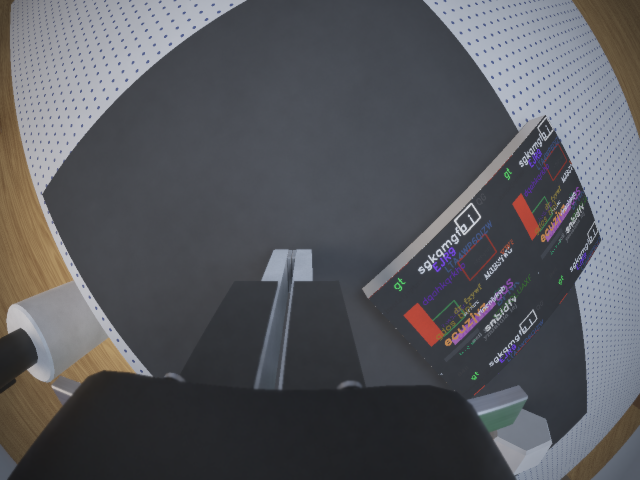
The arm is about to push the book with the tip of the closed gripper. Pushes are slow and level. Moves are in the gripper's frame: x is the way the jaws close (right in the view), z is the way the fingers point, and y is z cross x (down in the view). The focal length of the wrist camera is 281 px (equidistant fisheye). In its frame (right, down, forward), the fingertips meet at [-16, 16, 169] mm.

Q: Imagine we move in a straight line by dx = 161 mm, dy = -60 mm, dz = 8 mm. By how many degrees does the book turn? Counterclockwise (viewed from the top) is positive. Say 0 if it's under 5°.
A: -12

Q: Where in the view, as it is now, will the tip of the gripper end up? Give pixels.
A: [517, 178]
